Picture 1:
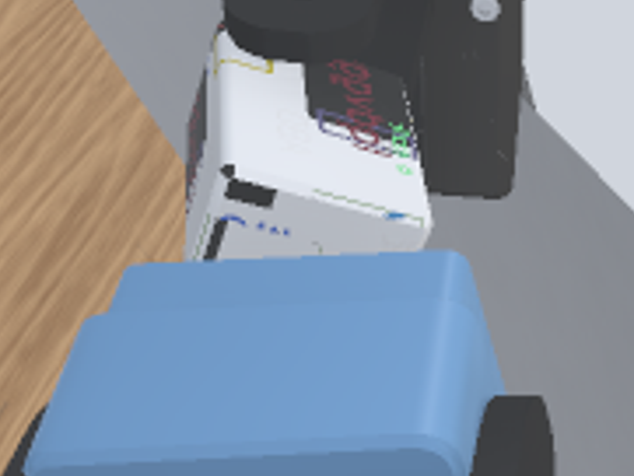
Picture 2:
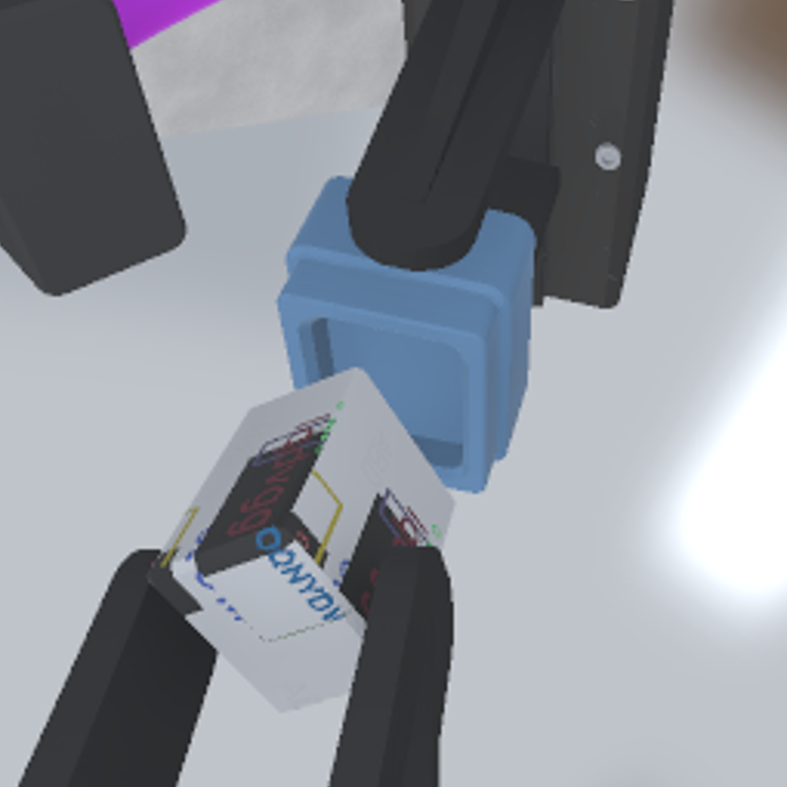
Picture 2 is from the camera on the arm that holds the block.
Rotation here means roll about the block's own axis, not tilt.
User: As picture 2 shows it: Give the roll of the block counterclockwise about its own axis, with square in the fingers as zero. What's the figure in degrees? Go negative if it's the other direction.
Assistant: 21
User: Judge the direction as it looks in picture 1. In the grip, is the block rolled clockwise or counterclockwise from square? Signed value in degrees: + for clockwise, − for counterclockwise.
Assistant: 21
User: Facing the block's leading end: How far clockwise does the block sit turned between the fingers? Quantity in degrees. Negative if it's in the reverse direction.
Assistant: 21
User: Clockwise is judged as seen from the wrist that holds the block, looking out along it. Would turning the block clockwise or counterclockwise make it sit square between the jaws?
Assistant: clockwise
